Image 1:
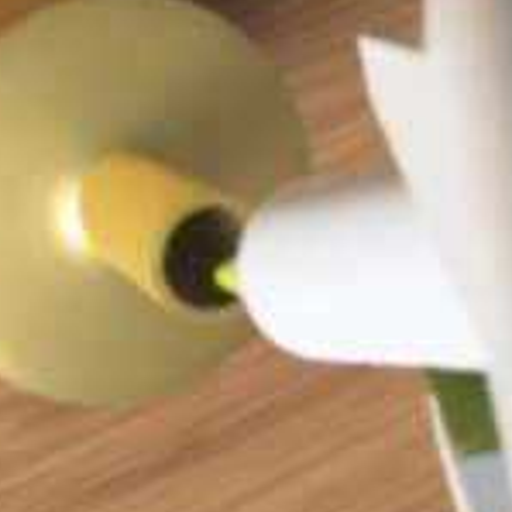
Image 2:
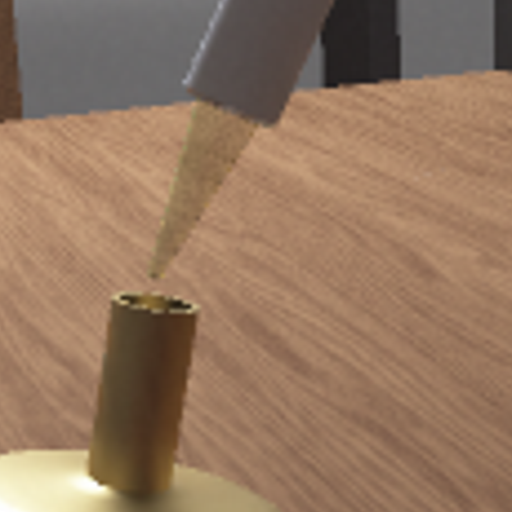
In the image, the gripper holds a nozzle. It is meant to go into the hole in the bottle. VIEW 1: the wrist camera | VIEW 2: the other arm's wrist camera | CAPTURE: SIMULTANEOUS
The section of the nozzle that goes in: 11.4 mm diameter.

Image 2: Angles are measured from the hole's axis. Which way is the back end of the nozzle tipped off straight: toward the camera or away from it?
The back end is tipped away from the camera.
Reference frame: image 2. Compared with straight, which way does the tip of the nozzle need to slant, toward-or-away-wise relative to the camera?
Away from the camera
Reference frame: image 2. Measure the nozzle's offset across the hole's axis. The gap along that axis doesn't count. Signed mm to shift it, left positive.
-1.1 mm
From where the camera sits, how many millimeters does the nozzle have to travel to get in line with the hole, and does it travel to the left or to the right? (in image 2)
1.1 mm, to the right
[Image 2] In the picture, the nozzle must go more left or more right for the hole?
More right
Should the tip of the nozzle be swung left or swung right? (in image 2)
It should be swung right.
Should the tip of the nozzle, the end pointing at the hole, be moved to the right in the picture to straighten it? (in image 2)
Yes
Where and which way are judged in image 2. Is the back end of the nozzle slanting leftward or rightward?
It slants rightward.
